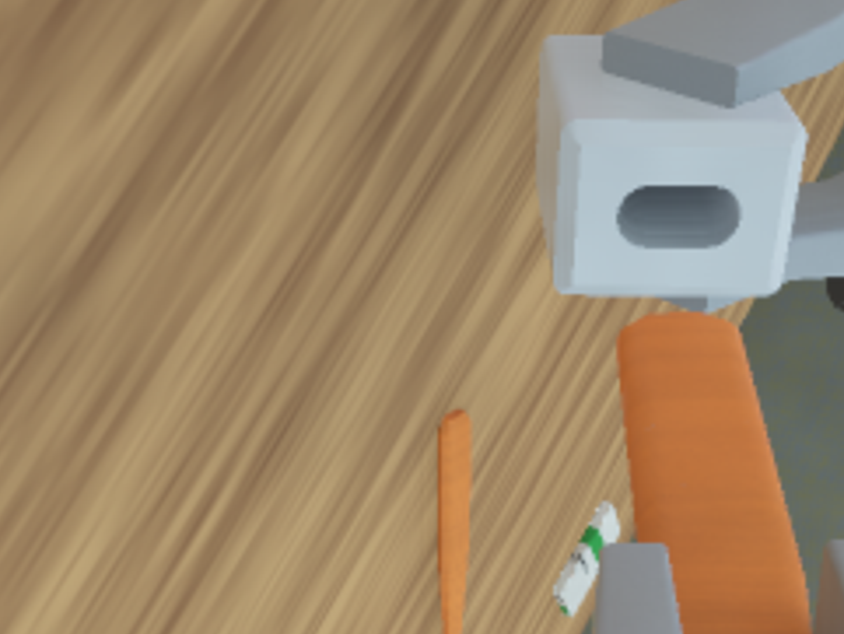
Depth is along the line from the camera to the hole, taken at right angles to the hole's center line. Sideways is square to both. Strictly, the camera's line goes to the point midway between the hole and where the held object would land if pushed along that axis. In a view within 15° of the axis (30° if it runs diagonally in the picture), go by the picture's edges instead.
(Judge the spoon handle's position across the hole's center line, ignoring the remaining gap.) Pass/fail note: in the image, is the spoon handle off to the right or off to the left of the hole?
Off to the left
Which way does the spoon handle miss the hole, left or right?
left
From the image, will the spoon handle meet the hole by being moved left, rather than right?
No
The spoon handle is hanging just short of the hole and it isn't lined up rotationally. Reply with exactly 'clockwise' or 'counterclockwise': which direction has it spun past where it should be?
counterclockwise
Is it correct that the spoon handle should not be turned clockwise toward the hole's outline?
No
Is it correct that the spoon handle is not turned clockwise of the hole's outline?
Yes
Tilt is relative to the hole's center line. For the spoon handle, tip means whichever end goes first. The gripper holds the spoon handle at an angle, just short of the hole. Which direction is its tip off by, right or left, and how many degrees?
Right, 4 degrees
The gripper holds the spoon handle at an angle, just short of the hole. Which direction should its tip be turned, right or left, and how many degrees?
Left, 4 degrees
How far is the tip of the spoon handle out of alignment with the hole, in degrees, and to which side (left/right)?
4 degrees, right
